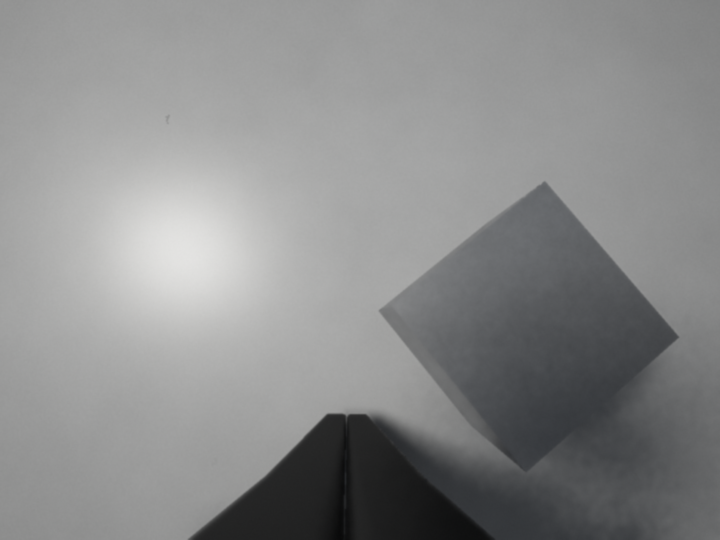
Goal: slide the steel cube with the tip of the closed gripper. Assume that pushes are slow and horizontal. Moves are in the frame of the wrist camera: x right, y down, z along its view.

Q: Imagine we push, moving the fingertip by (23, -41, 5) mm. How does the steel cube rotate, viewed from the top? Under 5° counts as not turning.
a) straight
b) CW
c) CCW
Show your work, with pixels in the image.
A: The push goes from (346, 438) to (424, 291).
In the image, it goes mostly up.
The center of mass is at (501, 321). Projected to the push's height, it's at (486, 321).
The push's line passes left of the center of mass.
Pushing up, left of the center of mass, turns it clockwise.
Answer: b

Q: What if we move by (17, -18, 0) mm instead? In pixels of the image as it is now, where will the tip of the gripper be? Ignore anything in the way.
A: (406, 374)

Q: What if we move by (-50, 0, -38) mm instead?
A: (87, 508)
